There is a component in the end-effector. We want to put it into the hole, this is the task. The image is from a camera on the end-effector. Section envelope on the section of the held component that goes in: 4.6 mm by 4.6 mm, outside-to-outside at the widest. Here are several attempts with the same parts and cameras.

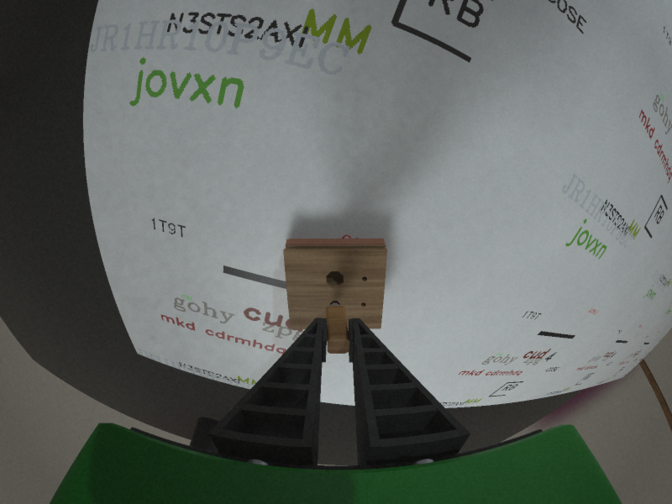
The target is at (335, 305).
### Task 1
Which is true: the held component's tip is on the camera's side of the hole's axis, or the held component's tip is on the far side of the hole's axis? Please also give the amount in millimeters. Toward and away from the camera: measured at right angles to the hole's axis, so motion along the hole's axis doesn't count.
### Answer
Camera's side, 1.1 mm
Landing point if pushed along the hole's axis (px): (334, 303)
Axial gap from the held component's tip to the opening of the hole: 2.4 mm

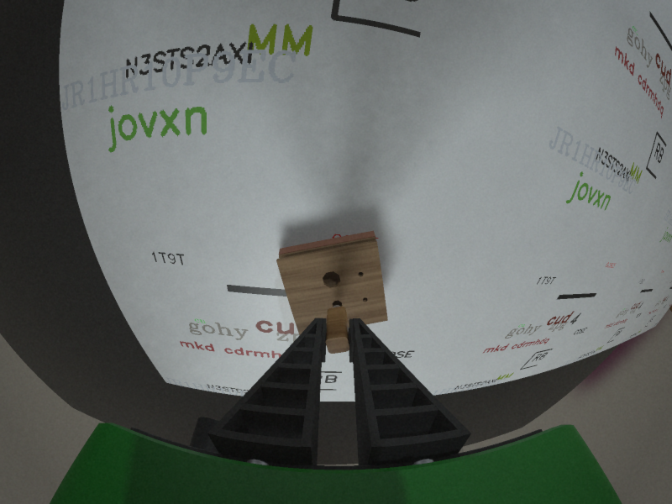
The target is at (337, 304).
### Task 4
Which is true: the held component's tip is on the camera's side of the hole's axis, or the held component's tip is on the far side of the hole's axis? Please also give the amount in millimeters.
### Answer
0.0 mm
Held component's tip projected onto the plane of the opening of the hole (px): (337, 304)
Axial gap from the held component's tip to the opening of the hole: 3.2 mm

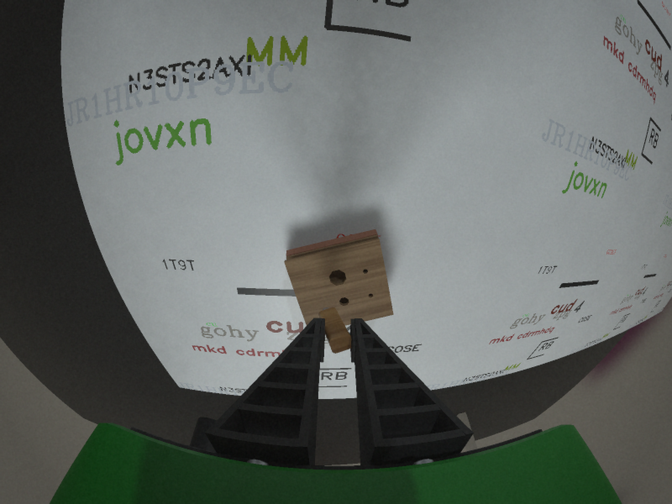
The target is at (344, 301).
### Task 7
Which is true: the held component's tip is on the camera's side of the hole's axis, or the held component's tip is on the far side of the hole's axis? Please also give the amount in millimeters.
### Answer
Camera's side, 0.4 mm
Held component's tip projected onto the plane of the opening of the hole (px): (326, 301)
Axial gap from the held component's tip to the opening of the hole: 9.6 mm

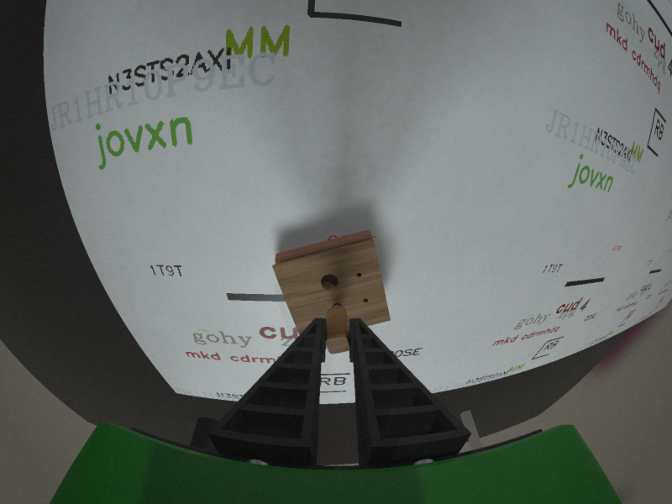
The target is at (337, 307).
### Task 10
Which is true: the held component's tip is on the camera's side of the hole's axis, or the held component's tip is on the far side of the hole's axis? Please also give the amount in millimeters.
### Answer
0.0 mm
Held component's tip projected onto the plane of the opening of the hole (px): (337, 307)
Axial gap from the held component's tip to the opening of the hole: 0.2 mm
